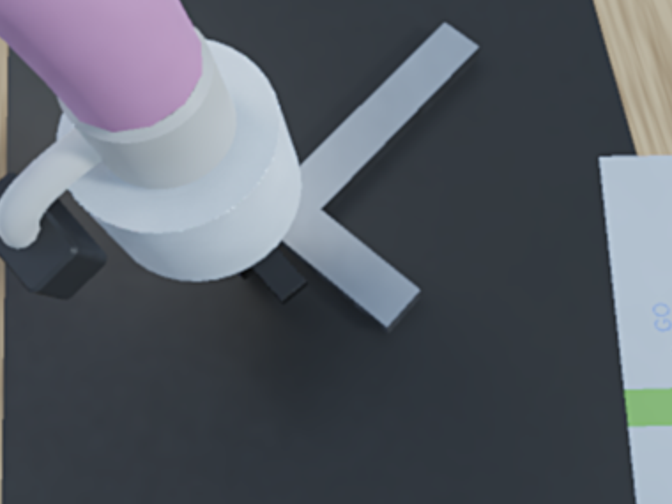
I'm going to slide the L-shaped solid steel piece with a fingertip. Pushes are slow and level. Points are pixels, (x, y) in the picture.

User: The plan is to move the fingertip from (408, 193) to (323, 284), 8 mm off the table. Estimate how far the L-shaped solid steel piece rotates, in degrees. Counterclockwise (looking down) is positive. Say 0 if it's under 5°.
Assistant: -12
